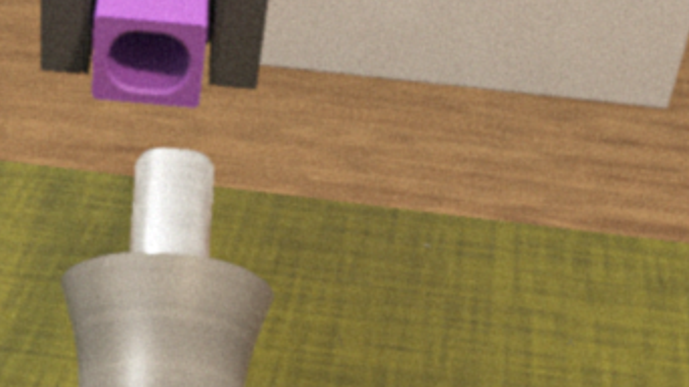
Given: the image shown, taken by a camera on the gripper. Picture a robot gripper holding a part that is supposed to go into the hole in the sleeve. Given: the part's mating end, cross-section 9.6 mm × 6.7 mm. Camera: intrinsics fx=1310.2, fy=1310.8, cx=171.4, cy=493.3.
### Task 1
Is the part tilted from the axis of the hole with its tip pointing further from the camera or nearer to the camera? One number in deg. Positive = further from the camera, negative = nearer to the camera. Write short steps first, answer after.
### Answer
If it were straight, the part would be seen about 31° from end-on
It's seen about 53° from end-on
Its rear end leans 53 - 31 = 22° further from the camera, so its tip points nearer to the camera
So: -22

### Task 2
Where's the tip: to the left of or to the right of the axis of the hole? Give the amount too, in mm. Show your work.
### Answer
Tip at [175, 165], hole at [148, 62]
Gap along the axis ≈ 21.2 mm
Pushed straight in, it lands at [180, 83]
Its miss has a component of 33.6 px to the right
Scale that way ≈ 7.42 px/mm
Offset = 33.6 / 7.42 = 4.5 mm
So: right, 4.5 mm

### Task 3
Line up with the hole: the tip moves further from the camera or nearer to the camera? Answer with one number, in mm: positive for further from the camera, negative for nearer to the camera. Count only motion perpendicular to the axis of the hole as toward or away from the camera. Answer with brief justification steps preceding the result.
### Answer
Tip at [175, 165], hole at [148, 62]
Gap along the axis ≈ 21.2 mm
Pushed straight in, it lands at [180, 83]
Its miss has a component of 17.7 px further from the camera
Scale that way ≈ 6.94 px/mm
Offset = 17.7 / 6.94 = 2.6 mm
So: -2.6
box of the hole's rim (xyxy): [107, 33, 188, 91]
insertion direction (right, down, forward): [0.03, -0.70, 0.71]
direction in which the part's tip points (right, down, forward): [0.05, -0.92, 0.38]
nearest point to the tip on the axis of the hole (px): [140, 144]
